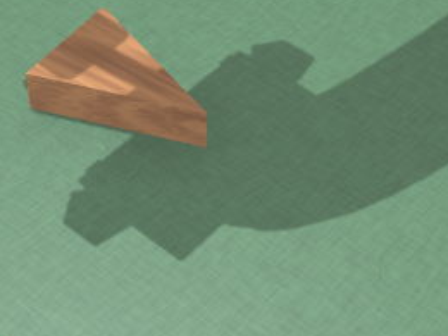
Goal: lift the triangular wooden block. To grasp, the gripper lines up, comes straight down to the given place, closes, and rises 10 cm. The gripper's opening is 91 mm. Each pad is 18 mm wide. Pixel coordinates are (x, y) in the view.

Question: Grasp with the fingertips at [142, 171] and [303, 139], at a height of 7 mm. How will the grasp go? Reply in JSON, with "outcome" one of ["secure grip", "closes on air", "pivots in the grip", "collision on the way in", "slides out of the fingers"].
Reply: {"outcome": "closes on air"}
